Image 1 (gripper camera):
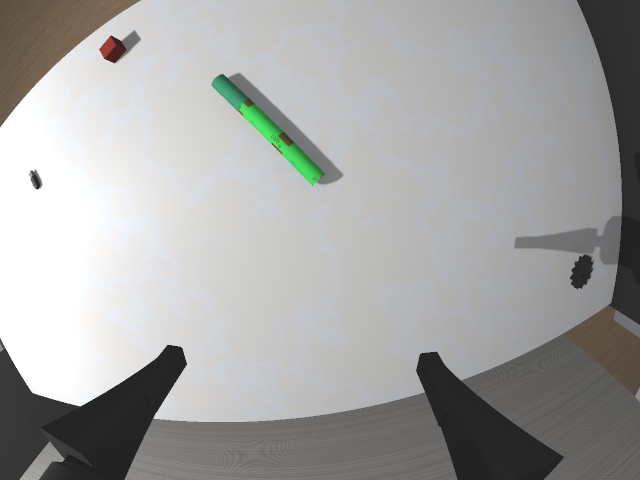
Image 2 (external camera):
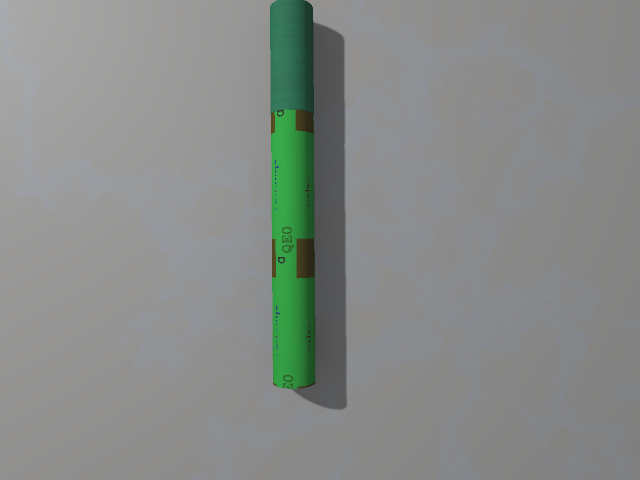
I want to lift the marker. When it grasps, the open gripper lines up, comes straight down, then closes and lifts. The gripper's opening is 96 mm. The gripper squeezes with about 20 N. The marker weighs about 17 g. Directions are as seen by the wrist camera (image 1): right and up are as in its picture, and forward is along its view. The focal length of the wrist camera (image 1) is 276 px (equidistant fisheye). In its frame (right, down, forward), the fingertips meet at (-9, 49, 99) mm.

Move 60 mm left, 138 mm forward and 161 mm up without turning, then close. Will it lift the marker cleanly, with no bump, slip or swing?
Yes.

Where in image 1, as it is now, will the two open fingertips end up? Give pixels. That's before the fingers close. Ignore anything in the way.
(200, 125) and (297, 118)

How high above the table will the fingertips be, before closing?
3 mm
